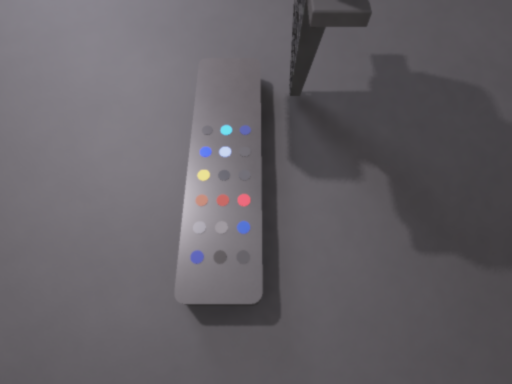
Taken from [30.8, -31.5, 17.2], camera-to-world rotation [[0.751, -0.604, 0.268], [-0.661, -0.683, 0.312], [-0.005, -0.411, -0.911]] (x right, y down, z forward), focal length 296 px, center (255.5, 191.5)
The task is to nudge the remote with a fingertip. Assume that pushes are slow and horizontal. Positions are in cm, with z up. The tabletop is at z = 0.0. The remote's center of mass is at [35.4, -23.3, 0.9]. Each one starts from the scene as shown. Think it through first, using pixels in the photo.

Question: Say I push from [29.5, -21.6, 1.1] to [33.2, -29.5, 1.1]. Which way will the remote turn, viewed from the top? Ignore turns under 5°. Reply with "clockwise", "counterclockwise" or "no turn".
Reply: Center of mass: [226, 164]
Path: [130, 203] to [266, 262]
Looking along the push, its line passes 4.7 cm right of the center of mass.
Pushing on the right turns it counterclockwise.
Answer: counterclockwise

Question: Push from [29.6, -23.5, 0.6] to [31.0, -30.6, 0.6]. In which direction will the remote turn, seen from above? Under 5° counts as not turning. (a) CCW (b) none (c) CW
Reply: Center of mass: [226, 164]
Path: [151, 227] to [249, 308]
Looking along the push, its line passes 5.8 cm right of the center of mass.
Pushing on the right turns it counterclockwise.
Answer: a

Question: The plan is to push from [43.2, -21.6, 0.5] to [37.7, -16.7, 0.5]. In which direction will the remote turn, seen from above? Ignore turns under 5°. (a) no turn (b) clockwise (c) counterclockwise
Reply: Center of mass: [226, 164]
Path: [294, 90] to [194, 91]
Looking along the push, its line passes 6.4 cm right of the center of mass.
Pushing on the right turns it counterclockwise.
Answer: c

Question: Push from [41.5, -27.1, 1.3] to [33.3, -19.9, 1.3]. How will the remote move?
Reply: Center of mass: [226, 164]
Path: [337, 145] to [165, 145]
Looking along the push, its line passes 1.2 cm right of the center of mass.
Pushing on the right turns it counterclockwise.
Answer: It slides, and turns counterclockwise by about 35° (seen from above).

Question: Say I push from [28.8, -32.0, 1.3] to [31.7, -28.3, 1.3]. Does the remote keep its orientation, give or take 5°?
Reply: Center of mass: [226, 164]
Path: [231, 364] to [229, 263]
Looking along the push, its line passes 0.2 cm right of the center of mass.
That leaves almost no lever to turn it.
Answer: Yes.

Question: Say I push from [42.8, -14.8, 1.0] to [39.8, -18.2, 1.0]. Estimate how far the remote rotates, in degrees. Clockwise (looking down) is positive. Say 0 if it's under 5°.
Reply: Center of mass: [226, 164]
Path: [231, 39] to [229, 83]
The line of the push goes through the center of mass.
That leaves almost no lever to turn it.
Answer: 0
